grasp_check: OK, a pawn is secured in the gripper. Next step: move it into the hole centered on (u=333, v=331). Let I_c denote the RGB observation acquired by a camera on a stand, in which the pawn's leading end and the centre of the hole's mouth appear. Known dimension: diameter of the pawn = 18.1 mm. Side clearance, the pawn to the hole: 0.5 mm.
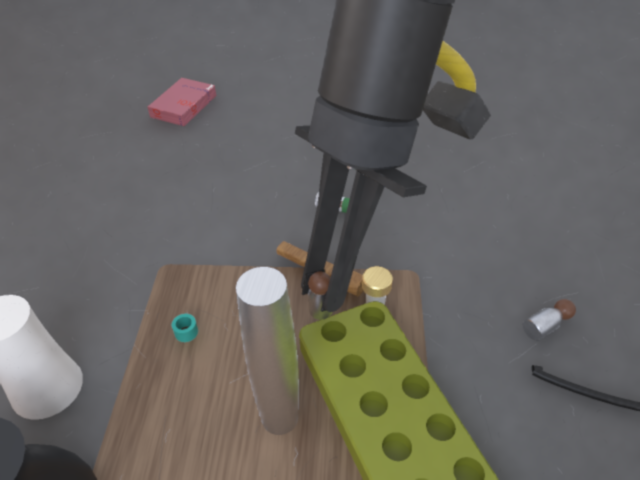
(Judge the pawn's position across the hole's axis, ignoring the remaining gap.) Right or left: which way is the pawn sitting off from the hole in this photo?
left
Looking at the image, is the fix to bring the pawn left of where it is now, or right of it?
The fix is to bring it right.
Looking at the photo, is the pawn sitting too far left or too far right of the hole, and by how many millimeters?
Too far left, 9 mm
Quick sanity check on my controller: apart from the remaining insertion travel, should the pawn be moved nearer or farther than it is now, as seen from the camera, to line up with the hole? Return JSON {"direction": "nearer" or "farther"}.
{"direction": "nearer"}
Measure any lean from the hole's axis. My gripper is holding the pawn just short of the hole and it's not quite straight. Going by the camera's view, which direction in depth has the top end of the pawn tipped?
Toward the camera
